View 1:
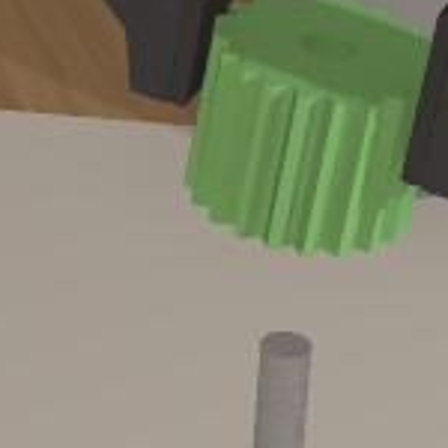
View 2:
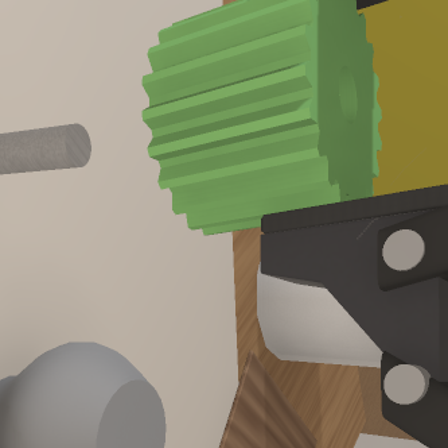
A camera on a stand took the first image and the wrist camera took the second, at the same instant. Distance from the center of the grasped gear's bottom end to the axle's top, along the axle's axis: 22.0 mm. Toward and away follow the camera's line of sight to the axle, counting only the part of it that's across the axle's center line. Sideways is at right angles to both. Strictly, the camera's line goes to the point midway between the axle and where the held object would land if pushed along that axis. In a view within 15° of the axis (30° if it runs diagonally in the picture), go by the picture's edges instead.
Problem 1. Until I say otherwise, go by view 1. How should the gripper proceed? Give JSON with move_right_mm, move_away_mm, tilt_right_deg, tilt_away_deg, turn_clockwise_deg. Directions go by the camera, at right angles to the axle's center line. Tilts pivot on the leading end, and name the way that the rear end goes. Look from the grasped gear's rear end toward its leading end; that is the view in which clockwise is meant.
{"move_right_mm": 0.1, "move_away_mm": 0.0, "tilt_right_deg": -6, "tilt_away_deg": 2, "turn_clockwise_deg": 0}
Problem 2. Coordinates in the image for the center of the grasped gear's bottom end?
(297, 195)
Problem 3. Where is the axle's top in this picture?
(286, 344)
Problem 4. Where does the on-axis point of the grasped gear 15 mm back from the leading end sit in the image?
(318, 93)
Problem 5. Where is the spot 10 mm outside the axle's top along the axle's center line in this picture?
(291, 277)
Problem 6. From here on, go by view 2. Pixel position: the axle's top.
(78, 145)
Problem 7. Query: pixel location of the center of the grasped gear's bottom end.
(197, 132)
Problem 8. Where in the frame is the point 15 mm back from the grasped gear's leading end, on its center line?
(296, 107)
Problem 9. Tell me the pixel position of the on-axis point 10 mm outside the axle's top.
(129, 139)
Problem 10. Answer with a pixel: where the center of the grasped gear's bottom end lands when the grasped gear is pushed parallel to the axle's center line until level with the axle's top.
(78, 146)
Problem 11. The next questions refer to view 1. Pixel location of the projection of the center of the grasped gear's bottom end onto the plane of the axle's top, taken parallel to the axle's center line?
(285, 344)
